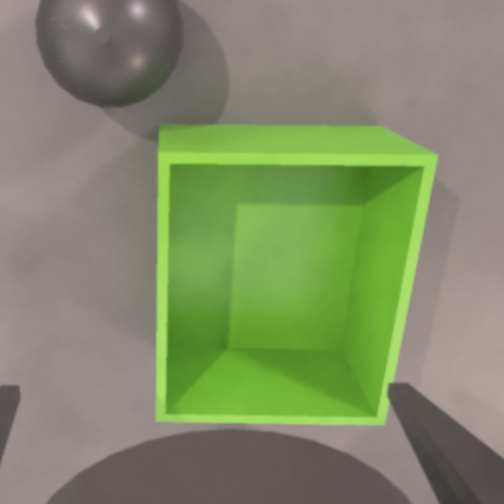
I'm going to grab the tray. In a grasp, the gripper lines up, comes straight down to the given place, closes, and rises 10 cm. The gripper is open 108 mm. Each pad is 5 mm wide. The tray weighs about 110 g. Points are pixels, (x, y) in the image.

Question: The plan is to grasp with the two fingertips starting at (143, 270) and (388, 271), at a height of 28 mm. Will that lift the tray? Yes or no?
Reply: Yes
